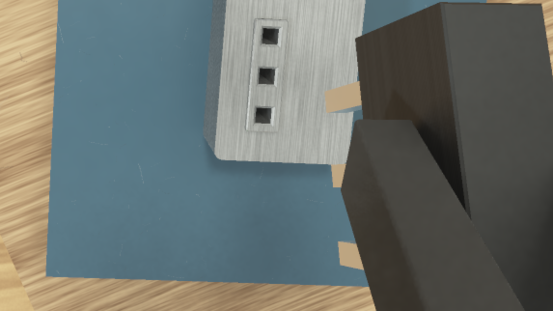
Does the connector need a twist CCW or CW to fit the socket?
It needs a 3.1° twist CW.

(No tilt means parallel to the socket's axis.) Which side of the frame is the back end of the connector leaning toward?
Right

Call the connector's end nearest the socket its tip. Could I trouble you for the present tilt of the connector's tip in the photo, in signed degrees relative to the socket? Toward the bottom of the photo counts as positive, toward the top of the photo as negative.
+19.2°

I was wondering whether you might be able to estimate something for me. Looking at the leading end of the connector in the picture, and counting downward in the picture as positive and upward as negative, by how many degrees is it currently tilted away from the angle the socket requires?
+19.2°

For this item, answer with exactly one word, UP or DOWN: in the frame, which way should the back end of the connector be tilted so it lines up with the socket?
DOWN

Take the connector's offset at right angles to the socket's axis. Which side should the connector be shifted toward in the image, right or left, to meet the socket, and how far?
Right, 11.6 mm

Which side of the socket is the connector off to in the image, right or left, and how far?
Left, 11.6 mm

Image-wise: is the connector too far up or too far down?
Too far up
